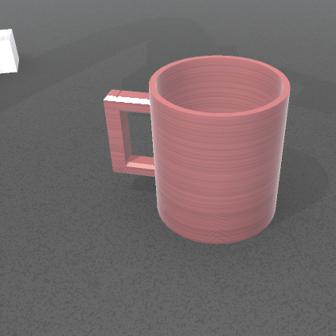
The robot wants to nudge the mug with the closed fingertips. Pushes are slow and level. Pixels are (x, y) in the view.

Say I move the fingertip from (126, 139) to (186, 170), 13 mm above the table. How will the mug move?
It slides along with almost no turn.

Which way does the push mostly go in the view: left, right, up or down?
right
